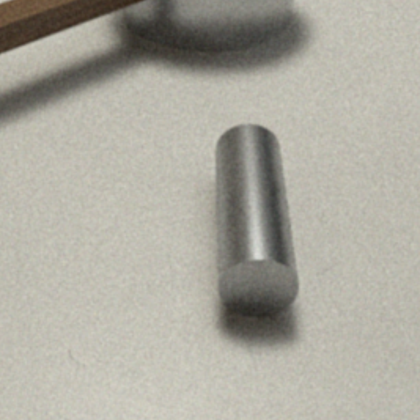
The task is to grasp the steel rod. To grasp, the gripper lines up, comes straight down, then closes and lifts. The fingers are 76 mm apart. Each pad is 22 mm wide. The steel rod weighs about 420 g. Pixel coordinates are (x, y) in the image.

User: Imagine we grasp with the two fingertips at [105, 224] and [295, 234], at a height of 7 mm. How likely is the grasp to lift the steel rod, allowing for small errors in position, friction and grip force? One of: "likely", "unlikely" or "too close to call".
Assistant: likely
